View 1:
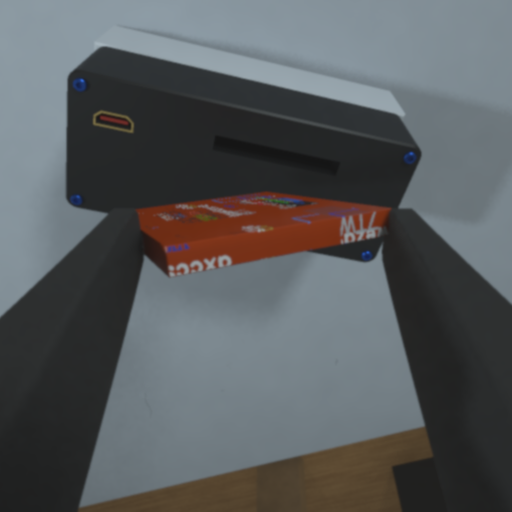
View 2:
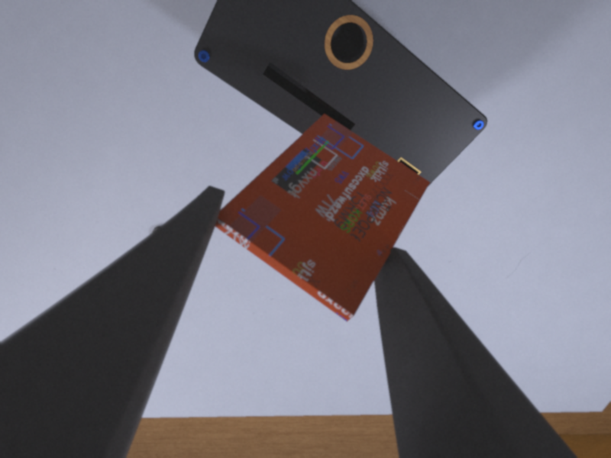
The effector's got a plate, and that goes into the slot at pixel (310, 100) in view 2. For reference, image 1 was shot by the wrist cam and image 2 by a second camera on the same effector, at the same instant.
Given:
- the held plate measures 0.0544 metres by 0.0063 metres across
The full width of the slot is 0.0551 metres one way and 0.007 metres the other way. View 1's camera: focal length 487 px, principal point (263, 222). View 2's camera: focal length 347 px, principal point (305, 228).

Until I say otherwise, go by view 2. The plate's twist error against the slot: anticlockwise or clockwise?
The twist error is anticlockwise.

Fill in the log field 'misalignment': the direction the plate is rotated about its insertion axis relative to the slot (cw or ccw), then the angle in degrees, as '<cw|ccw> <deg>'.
ccw 13

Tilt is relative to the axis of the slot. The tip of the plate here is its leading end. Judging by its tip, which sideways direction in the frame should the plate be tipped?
Left

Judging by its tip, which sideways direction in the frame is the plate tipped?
Right

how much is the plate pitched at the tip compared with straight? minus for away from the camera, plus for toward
+4°

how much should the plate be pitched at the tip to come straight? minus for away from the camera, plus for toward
-4°

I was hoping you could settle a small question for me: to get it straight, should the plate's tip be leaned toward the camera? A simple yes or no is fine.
No

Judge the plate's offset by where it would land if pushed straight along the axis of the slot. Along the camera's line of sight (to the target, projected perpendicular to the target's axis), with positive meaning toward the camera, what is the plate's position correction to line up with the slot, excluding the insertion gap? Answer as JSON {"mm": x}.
{"mm": 19.3}

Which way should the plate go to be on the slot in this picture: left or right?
left

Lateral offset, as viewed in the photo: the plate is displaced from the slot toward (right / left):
Right
